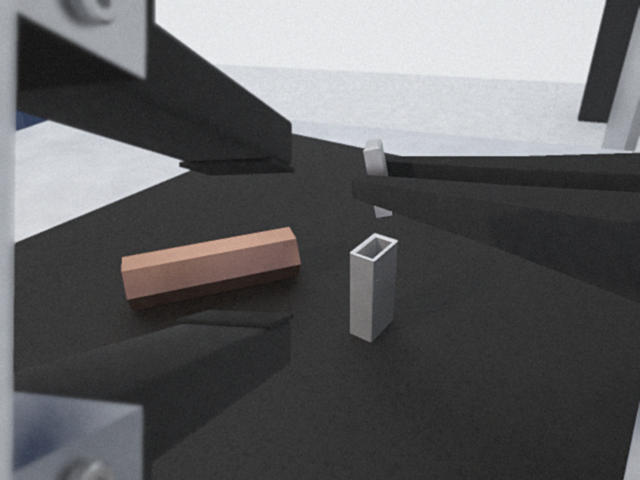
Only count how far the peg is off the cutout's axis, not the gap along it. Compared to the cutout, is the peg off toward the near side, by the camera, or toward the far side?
Toward the near side, 7 mm.

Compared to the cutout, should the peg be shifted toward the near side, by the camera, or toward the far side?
Toward the far side, 7 mm.

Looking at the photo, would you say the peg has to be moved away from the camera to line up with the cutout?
Yes

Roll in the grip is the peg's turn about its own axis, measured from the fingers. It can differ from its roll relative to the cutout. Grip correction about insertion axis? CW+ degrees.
+20.1°

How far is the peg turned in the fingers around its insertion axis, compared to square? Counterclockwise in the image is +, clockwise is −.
20.1°

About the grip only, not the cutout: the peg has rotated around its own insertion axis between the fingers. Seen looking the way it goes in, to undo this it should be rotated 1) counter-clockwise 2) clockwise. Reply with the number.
2

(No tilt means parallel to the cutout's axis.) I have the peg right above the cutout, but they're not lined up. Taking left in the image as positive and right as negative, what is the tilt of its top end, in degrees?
12.3°

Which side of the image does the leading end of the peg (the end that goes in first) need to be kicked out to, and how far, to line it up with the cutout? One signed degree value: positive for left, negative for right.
12.3°

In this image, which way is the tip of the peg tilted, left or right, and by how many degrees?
Right, 12.3 degrees

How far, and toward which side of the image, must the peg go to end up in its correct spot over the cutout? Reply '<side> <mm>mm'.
left 5mm

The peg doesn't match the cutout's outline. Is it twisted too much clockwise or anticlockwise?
anticlockwise

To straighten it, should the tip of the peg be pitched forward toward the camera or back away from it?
The tip should be pitched back away from the camera.

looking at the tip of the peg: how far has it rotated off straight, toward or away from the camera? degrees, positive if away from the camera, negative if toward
-7.0°
